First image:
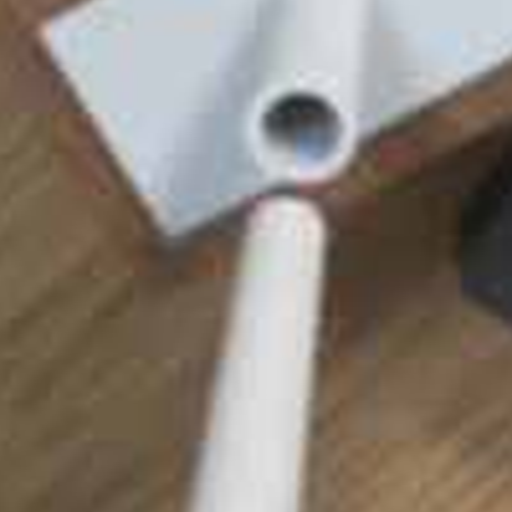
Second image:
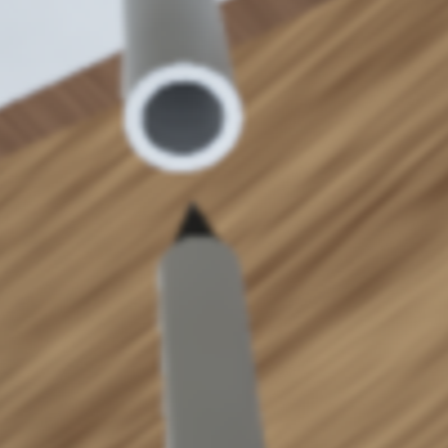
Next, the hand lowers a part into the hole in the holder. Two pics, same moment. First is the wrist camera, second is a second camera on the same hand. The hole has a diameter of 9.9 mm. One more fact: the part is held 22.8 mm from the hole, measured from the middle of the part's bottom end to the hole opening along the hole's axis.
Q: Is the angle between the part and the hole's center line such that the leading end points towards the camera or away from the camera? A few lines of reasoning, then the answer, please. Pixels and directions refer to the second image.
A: Leading end at (192, 205)
30 mm back along its center line: (207, 356)
If it were straight, that would be at (209, 345)
The difference has a component of 11.2 px away from the camera
At about 9.28 px/mm, that's 11.2 / 9.28 = 1.2 mm
Its tail end leans asin(1.2 / 30) = 2° that way, so its leading end points towards the camera
Answer: towards
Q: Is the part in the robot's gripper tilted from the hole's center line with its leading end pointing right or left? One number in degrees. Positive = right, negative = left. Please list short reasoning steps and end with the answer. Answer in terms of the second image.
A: Leading end at (192, 205)
30 mm back along its center line: (207, 356)
If it were straight, that would be at (209, 345)
The difference has a component of 3.6 px left
At about 11.15 px/mm, that's 3.6 / 11.15 = 0.3 mm
Its tail end leans asin(0.3 / 30) = 1° that way, so its leading end points right
Answer: 1
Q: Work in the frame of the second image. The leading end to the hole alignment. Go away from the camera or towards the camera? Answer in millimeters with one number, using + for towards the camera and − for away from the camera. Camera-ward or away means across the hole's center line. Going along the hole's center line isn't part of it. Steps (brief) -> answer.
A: The second image: leading end at (192, 205), hole at (183, 118)
The first image: leading end at (291, 193), hole at (301, 130)
Let g be the gap along the axis, d the offset away from the second image's camera, and s the offset to the right in the second image
s ≈ -0.1 mm
In the second image it looks 9.3 mm out along the axis: 0.39 g + 0.92 d = 9.3
In the first image it looks 7.0 mm out along the axis: 0.32 g - 0.9 d + 0.29 s = 7.0
Solving: g = 23.0 mm, d = 0.4 mm
Answer: 0.4
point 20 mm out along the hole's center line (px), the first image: (292, 187)
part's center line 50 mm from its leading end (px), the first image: (265, 367)
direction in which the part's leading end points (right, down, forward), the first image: [-0.03, -0.15, 0.99]
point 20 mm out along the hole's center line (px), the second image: (191, 190)
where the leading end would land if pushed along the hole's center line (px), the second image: (182, 121)
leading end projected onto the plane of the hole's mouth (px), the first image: (301, 127)
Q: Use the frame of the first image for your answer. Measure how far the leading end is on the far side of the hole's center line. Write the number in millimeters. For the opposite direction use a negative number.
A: -0.4
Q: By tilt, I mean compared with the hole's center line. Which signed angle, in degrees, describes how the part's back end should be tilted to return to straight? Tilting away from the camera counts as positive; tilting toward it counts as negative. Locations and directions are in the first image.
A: +2°
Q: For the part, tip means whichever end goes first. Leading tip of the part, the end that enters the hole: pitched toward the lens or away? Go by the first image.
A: Away
